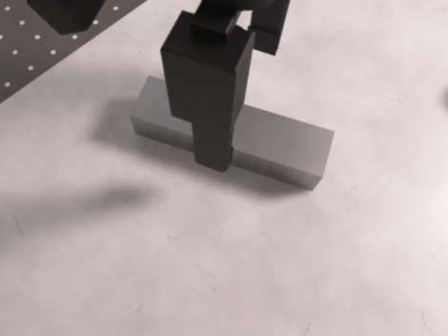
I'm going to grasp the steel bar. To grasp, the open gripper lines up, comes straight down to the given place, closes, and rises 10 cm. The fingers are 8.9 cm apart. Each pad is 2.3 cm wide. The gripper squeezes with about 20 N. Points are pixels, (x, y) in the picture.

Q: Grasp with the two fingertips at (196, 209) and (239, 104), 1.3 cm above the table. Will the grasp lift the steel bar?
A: Yes
